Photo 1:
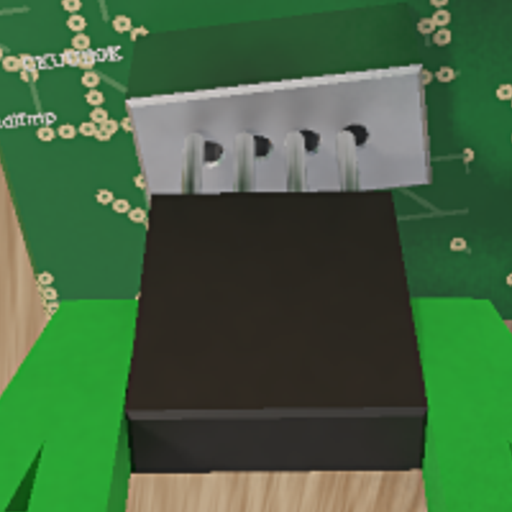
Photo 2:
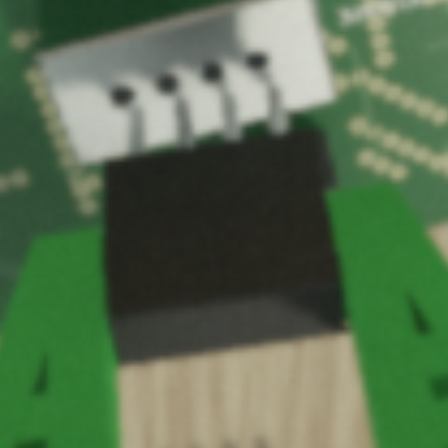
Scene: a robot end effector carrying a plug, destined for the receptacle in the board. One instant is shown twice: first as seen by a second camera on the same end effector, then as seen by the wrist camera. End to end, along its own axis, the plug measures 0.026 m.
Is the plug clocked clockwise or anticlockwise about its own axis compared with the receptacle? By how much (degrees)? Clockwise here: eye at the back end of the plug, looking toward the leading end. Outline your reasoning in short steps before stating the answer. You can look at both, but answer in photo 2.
Across its leading end, its midline runs from (128, 113) to (281, 90)
Matched to the receptacle, that would run from (130, 121) to (280, 82)
So it's rolled about 7° clockwise
Final answer: 7° clockwise
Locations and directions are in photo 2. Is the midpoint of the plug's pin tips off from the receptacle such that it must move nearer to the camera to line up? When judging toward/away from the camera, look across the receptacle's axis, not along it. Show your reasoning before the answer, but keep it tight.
Photo 2: leading end at (204, 102), receptacle at (189, 80)
Photo 1: leading end at (269, 140), receptacle at (281, 145)
Let g be the gap along the axis, d the offset away from photo 2's camera, and s the offset to the right in photo 2
s ≈ 1.0 mm
In photo 2 it looks 1.7 mm out along the axis: 0.54 g + 0.84 d - 0.01 s = 1.7
In photo 1 it looks -0.4 mm out along the axis: 0.59 g - 0.8 d - 0.07 s = -0.4
Solving: g = 1.2 mm, d = 1.3 mm
Final answer: Yes
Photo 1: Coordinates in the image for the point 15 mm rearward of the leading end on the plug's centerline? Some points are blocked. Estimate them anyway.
(273, 292)
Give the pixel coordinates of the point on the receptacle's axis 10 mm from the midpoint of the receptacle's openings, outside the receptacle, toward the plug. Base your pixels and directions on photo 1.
(285, 239)
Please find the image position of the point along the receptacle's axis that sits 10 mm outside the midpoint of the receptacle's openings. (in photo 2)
(196, 157)
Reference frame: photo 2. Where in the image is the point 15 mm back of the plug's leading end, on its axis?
(217, 223)
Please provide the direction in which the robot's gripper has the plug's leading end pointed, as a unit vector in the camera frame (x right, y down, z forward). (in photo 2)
[-0.08, -0.61, 0.79]
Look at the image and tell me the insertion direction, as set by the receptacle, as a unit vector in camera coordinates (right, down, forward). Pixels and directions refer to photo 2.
[-0.08, -0.61, 0.79]
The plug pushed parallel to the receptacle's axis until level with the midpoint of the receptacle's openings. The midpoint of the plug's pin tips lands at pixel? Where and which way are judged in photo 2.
(203, 93)
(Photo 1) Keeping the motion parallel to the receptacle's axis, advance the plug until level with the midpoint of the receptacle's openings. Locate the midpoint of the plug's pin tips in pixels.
(269, 130)
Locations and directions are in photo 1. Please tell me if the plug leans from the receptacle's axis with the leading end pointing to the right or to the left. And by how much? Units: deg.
0°
